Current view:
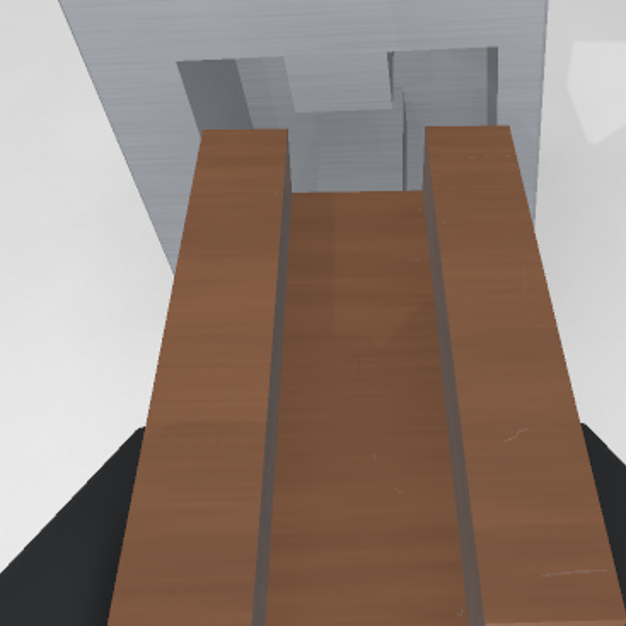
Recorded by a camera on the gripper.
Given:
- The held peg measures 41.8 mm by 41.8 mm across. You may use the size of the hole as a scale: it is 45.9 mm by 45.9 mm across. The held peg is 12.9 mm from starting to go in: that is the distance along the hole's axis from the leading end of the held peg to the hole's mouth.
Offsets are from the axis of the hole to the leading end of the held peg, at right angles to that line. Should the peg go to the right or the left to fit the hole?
It should go to the left.

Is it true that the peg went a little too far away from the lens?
Yes

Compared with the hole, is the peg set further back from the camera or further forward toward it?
Further back

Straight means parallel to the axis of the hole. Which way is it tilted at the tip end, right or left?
left

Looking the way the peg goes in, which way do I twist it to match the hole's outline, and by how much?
Counterclockwise, 5°

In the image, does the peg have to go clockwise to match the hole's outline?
No.

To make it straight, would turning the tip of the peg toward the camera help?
Yes

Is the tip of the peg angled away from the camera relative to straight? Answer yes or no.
yes

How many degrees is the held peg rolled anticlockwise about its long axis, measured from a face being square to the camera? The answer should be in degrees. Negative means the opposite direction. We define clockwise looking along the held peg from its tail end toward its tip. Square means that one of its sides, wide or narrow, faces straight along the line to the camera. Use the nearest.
-1

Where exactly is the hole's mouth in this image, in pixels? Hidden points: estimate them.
(351, 160)

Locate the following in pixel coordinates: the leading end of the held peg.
(357, 233)

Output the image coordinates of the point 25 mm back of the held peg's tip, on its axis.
(360, 367)

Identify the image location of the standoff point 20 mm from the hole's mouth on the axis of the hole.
(345, 265)

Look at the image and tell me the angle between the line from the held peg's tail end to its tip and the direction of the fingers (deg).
28

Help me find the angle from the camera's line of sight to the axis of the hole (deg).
49

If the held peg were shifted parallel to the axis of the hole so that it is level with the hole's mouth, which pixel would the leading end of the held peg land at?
(360, 168)
